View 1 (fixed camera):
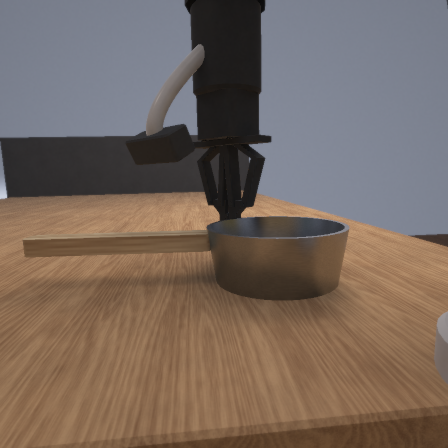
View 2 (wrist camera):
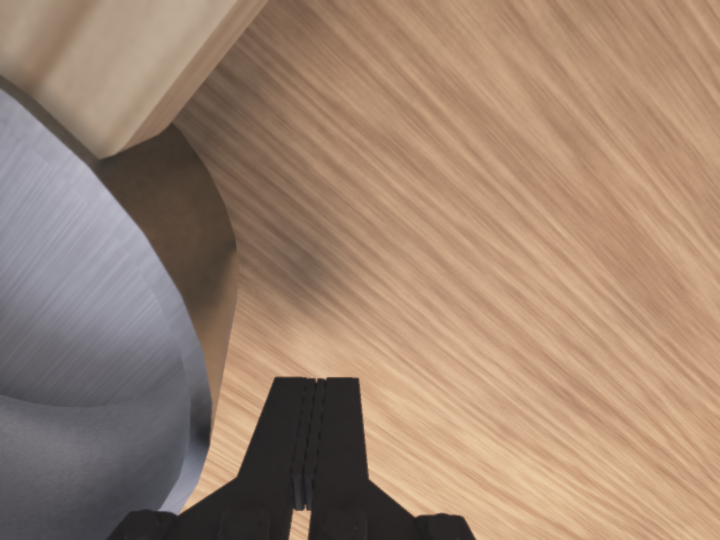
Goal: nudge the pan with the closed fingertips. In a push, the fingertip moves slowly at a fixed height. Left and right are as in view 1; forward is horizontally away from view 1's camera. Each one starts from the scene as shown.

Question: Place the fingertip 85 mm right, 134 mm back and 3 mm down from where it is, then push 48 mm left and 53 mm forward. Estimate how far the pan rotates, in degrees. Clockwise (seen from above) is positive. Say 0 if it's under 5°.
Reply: 0

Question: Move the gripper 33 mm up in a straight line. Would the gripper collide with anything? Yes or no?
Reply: No

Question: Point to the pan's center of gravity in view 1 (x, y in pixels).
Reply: (259, 258)

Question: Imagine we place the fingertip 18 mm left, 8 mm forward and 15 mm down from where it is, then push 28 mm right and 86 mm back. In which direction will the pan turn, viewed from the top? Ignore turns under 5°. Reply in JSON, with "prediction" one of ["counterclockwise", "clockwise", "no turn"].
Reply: {"prediction": "counterclockwise"}

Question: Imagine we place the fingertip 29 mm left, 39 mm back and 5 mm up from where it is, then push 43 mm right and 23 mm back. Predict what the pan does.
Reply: It slides along with almost no turn.
